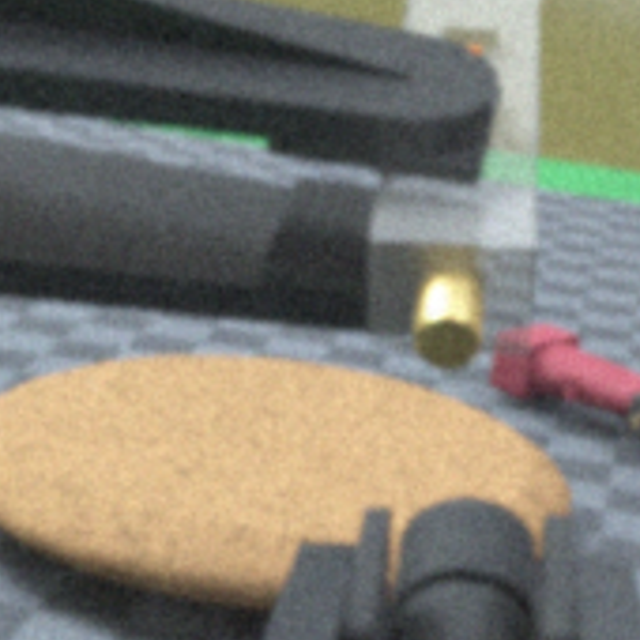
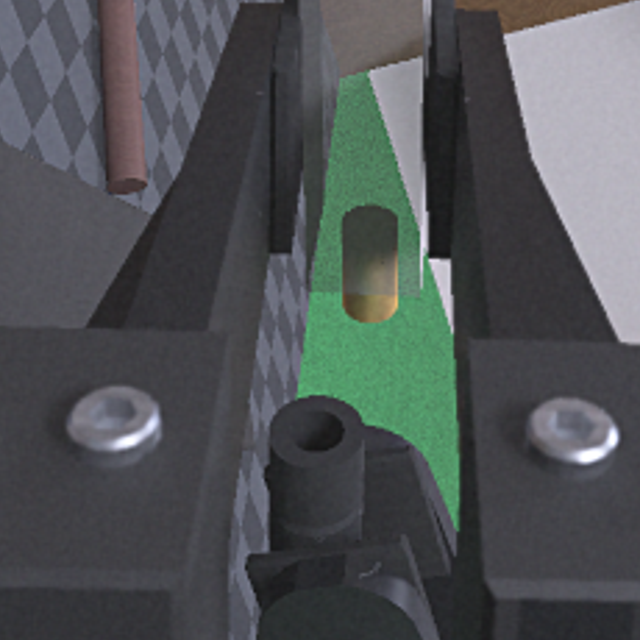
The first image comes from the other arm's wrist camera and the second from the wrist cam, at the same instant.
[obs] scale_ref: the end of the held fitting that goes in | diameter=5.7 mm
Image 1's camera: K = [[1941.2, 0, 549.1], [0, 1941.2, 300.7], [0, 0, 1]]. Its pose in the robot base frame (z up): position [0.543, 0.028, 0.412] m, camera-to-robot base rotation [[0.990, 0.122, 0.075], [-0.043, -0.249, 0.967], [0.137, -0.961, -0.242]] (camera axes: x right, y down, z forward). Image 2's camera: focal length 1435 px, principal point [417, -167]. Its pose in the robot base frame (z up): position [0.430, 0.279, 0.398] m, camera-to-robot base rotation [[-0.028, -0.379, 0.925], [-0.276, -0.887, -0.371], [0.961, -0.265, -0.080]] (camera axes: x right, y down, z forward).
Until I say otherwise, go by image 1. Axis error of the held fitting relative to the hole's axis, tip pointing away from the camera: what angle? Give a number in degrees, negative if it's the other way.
-2
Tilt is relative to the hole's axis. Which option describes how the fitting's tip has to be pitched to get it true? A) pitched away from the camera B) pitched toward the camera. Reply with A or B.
A
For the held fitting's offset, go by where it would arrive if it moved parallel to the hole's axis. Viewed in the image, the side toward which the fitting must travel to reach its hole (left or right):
Right
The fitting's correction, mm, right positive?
2.8 mm
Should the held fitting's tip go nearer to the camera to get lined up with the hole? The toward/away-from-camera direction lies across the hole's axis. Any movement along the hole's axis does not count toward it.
no
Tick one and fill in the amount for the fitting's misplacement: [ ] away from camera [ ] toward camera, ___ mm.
Toward camera, 5.5 mm
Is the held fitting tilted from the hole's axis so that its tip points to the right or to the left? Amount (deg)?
0 degrees
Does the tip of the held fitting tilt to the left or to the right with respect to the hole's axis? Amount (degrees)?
0 degrees
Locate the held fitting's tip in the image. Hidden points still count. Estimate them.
[447, 343]
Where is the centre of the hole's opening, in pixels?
[467, 551]
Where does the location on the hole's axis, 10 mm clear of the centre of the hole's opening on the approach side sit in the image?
[472, 470]
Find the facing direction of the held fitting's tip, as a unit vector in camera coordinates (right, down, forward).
[0.00, 0.51, -0.86]
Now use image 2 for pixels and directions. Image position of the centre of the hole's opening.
[316, 431]
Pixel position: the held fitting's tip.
[370, 305]
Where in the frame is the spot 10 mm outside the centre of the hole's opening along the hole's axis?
[317, 358]
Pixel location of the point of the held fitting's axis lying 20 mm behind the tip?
[369, 139]
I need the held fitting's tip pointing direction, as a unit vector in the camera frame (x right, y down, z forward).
[-0.01, 0.93, 0.38]
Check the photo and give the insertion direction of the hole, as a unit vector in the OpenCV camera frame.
[-0.04, 0.93, 0.38]
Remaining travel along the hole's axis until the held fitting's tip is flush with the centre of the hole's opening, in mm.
19.9 mm
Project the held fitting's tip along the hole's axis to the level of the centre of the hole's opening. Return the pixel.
[365, 453]
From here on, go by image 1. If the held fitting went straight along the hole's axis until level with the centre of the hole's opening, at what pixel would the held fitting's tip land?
[434, 492]
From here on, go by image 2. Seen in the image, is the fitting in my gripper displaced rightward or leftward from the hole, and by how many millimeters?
Rightward, 5.3 mm
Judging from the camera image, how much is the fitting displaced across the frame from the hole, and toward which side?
5.3 mm toward the right
